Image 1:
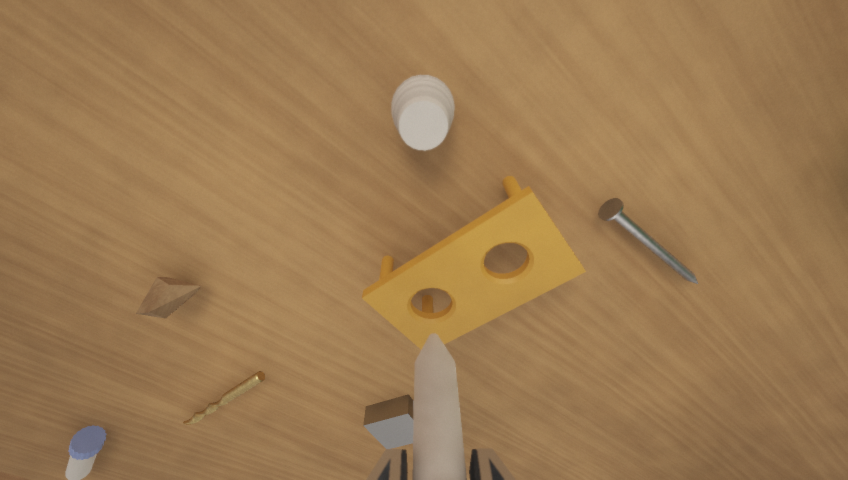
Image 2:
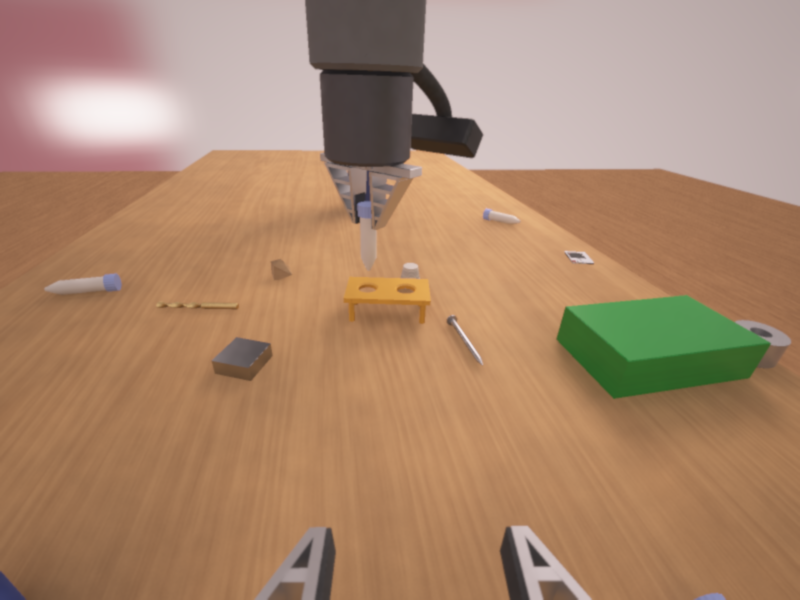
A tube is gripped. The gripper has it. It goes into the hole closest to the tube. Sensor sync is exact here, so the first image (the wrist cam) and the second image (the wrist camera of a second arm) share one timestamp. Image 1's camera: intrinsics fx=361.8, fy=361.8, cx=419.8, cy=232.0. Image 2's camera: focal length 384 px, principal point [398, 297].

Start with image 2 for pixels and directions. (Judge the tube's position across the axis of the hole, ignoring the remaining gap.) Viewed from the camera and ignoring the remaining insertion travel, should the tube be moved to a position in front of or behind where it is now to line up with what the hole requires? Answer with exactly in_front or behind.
in_front

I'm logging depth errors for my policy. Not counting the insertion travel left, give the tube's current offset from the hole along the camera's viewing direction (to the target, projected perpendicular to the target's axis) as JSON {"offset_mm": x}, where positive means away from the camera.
{"offset_mm": 0.9}

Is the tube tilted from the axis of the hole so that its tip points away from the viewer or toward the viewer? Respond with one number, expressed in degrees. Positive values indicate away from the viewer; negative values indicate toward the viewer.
0.0
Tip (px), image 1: [433, 336]
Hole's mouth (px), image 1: [431, 306]
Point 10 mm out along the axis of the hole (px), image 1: [432, 326]
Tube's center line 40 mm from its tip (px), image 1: [439, 467]
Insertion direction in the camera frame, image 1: [0.00, -0.54, 0.84]
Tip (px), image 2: [368, 270]
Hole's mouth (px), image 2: [367, 287]
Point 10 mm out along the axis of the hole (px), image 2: [367, 276]
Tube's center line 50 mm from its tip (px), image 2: [368, 210]
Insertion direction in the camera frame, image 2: [-0.03, 0.87, 0.49]
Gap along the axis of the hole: 15.6 mm
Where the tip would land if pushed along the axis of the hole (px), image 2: [368, 286]
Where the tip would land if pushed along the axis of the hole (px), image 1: [432, 303]
